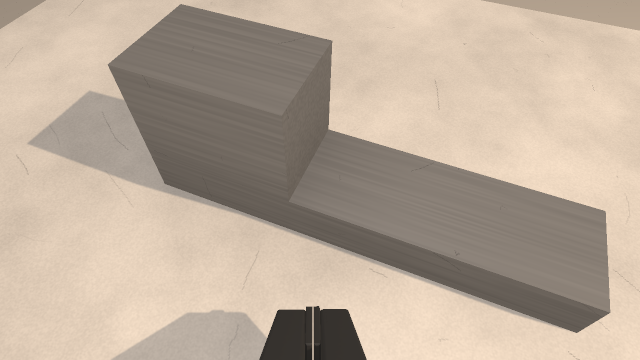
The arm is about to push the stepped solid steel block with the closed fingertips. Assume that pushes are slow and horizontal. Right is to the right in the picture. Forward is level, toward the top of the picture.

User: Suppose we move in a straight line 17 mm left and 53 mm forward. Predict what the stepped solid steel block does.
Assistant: It slides, and turns clockwise by about 10° (seen from above).
